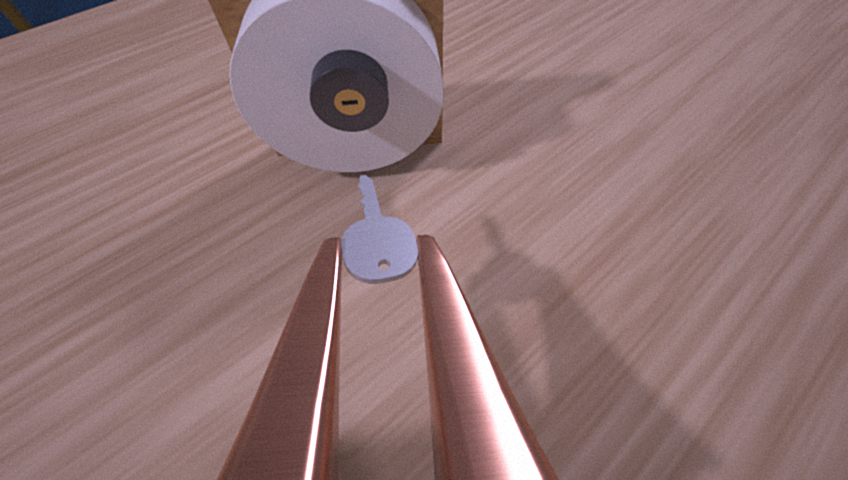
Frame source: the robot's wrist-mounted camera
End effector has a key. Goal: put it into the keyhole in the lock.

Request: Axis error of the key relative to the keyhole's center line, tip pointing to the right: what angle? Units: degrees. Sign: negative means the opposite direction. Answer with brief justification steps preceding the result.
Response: Tip at (362, 177)
30 mm back along its center line: (378, 241)
If it were straight, that would be at (363, 243)
The difference has a component of 14.8 px to the right
At about 3.01 px/mm, that's 14.8 / 3.01 = 4.9 mm
Its tail end leans asin(4.9 / 30) = 9° that way, so its tip points to the left
=> -9

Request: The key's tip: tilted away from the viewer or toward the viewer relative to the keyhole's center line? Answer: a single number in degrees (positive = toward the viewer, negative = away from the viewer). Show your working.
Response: Tip at (362, 177)
30 mm back along its center line: (378, 241)
If it were straight, that would be at (363, 243)
The difference has a component of 1.9 px toward the viewer
At about 1.66 px/mm, that's 1.9 / 1.66 = 1.1 mm
Its tail end leans asin(1.1 / 30) = 2° that way, so its tip points away from the viewer
=> -2

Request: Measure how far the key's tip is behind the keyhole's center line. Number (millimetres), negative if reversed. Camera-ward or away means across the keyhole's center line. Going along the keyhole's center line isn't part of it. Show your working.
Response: Tip at (362, 177), keyhole at (349, 102)
Gap along the axis ≈ 32.3 mm
Pushed straight in, it lands at (362, 120)
Its miss has a component of 17.2 px away from the viewer
Scale that way ≈ 1.97 px/mm
Offset = 17.2 / 1.97 = 8.7 mm
=> +8.7
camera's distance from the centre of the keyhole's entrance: 17.5 cm
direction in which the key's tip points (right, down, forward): [-0.26, -0.78, 0.57]
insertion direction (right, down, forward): [-0.09, -0.81, 0.57]
